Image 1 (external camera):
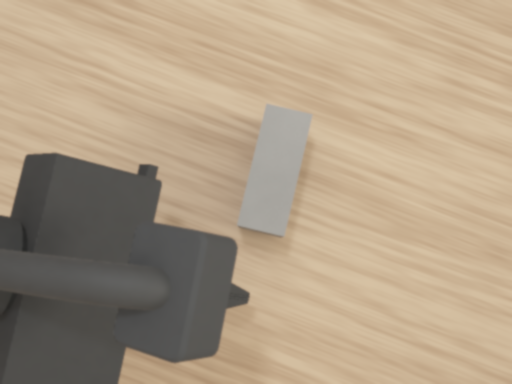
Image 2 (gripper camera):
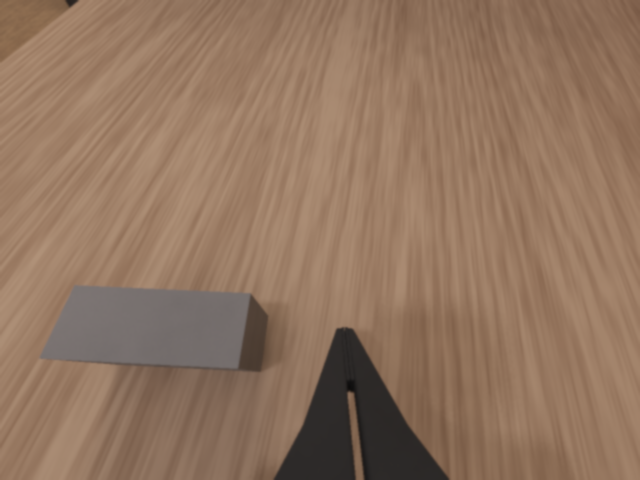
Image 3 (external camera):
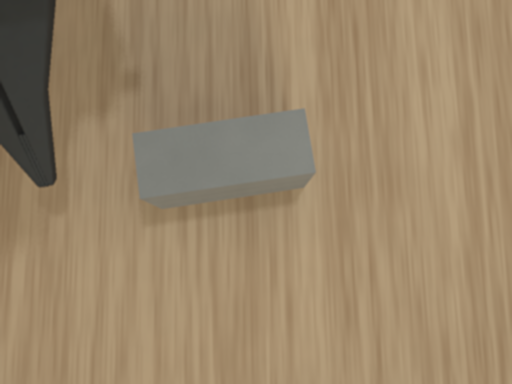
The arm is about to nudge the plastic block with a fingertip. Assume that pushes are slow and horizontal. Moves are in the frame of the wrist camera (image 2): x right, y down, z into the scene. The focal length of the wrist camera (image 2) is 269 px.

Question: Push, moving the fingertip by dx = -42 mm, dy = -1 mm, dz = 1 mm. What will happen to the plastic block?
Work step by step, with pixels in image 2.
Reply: The push goes from (344, 332) to (240, 329).
In image 2, it goes mostly left.
The center of mass is at (176, 332). Projected to the push's height, it's at (157, 326).
The push's line passes through the center of mass.
Pushing left, through the center of mass, slides it with almost no turn.
Answer: It slides along with almost no turn.
